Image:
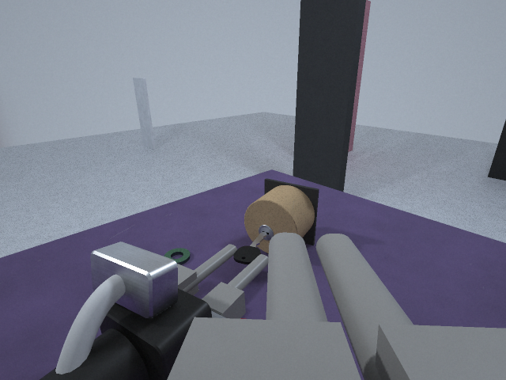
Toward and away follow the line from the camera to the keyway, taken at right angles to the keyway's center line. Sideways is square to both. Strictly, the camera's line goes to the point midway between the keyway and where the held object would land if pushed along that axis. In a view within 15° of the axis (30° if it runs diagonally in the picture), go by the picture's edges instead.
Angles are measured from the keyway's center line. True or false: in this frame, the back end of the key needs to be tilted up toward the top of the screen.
True
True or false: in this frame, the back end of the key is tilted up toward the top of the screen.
False
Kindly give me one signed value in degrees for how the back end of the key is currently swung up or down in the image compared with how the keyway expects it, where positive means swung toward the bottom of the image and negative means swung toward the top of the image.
+5.8°
